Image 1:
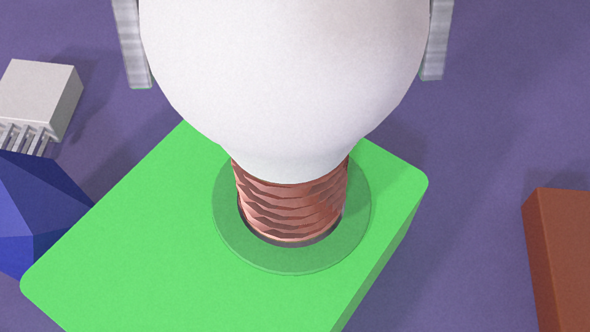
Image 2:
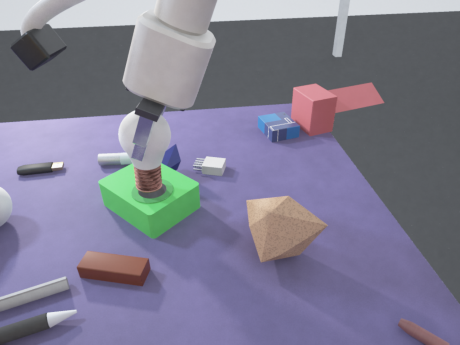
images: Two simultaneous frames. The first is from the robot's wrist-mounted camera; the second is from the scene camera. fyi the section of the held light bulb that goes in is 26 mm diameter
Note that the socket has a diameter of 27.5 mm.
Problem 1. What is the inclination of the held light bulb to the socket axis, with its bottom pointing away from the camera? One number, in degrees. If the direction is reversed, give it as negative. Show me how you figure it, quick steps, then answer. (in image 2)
Bottom at [149, 185]
30 mm back along its center line: [146, 159]
If it were straight, that would be at [144, 159]
The difference has a component of 0.4 px farther from the camera
At about 0.56 px/mm, that's 0.4 / 0.56 = 0.7 mm
Its back end leans asin(0.7 / 30) = 1° that way, so its bottom points closer to the camera
=> -1
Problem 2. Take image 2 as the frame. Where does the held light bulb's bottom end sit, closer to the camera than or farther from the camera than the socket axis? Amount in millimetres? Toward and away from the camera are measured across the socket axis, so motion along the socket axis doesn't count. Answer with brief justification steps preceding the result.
Image 2: bottom at [149, 185], socket at [152, 189]
Image 1: bottom at [291, 198], socket at [291, 197]
Let g be the gap along the axis, d the offset away from image 2's camera, and s the offset to the right in image 2
s ≈ -2.5 mm
In image 2 it looks 4.3 mm out along the axis: 0.81 g + 0.58 d = 4.3
In image 1 it looks 0.1 mm across the axis (right is positive): -0.92 d - 0.38 s = 0.1
Solving: g = 4.6 mm, d = 0.9 mm
=> 0.9 mm farther
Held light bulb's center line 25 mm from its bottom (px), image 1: [289, 133]
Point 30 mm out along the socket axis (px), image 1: [294, 127]
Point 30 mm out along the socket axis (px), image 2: [148, 164]
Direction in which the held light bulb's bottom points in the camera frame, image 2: [-0.05, 0.85, 0.52]
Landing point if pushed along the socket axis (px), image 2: [149, 189]
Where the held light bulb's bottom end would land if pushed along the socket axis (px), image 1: [291, 206]
